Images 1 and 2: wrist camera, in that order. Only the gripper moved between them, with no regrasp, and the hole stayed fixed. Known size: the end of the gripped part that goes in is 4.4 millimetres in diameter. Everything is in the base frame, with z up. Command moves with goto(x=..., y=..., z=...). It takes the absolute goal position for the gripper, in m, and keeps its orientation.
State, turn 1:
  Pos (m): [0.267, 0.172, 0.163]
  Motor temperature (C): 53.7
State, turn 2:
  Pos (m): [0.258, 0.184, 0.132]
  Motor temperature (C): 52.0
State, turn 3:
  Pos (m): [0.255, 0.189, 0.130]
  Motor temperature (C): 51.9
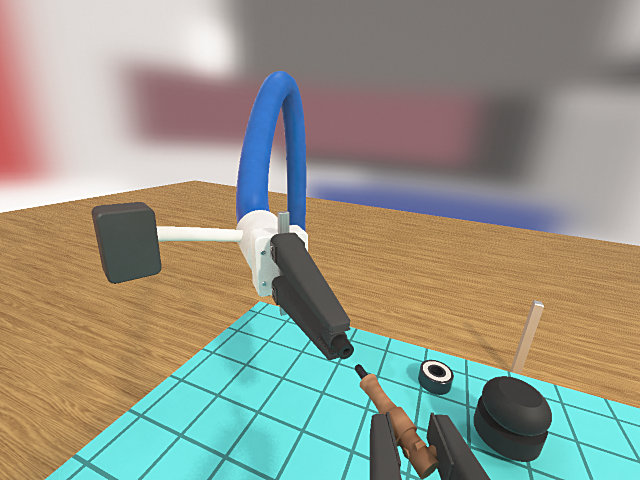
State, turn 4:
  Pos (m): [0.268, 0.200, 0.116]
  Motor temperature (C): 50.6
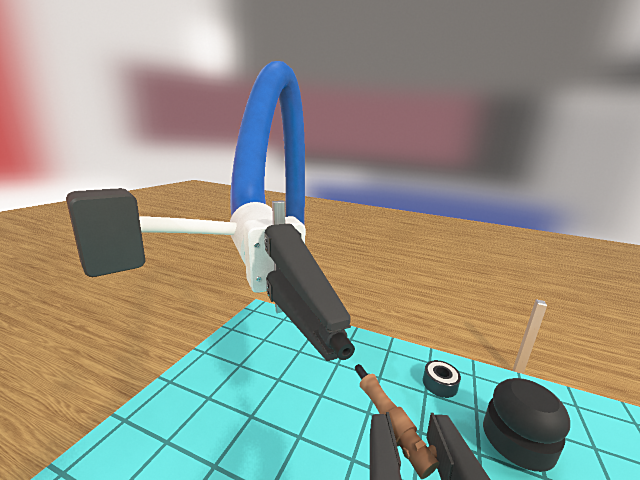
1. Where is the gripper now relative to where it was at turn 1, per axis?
[0.001, 0.028, -0.047]
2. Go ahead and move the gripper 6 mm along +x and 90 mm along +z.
goto(x=0.274, y=0.200, z=0.206)
